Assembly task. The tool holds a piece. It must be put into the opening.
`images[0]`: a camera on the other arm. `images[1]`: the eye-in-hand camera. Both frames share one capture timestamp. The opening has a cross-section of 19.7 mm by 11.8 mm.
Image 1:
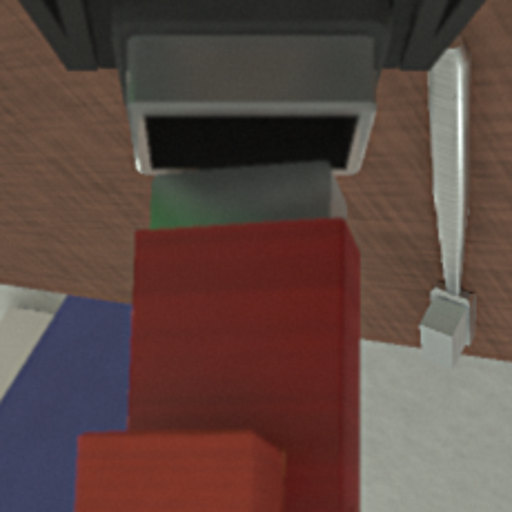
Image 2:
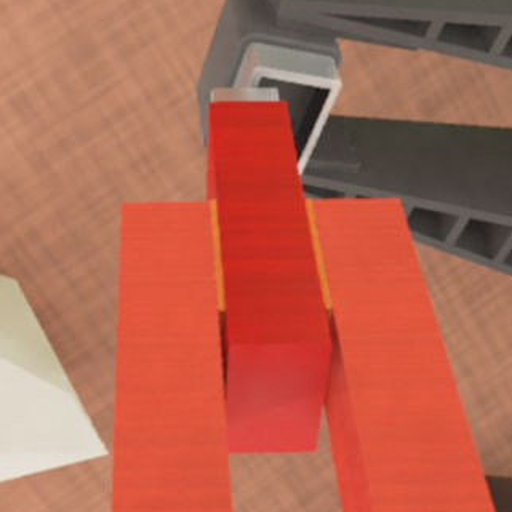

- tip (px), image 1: [251, 185]
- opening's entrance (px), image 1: [250, 144]
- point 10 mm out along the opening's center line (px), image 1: [250, 242]
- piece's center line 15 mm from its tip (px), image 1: [248, 330]
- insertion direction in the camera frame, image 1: [0.00, -0.97, 0.24]
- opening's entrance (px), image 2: [276, 130]
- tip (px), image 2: [241, 131]
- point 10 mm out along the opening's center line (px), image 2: [286, 171]
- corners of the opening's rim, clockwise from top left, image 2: [261, 76], [332, 88], [291, 180], [225, 169]
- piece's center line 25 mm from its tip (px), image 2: [254, 238]
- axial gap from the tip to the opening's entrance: 1 mm
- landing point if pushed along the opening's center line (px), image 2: [240, 125]
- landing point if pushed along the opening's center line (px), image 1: [251, 171]
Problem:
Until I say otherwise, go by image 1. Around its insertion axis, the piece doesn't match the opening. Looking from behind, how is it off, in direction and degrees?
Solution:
Counter-clockwise by 15°
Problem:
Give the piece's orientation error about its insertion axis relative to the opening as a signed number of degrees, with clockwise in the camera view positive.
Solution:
-15°
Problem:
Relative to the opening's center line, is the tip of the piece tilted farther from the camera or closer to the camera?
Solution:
closer
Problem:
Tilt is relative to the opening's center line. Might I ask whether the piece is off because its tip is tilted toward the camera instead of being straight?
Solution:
Yes
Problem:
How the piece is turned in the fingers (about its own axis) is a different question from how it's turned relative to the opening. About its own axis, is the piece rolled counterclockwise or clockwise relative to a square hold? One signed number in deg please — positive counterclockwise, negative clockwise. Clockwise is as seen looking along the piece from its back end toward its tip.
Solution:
0
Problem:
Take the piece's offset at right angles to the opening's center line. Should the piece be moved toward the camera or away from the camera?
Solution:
toward the camera
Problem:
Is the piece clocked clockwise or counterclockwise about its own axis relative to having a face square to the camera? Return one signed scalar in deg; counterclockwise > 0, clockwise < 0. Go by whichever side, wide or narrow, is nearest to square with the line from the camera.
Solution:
14
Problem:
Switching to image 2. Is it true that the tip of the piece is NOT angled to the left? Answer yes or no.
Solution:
yes
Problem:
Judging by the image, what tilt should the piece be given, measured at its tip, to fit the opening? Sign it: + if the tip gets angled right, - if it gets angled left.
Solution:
-2°
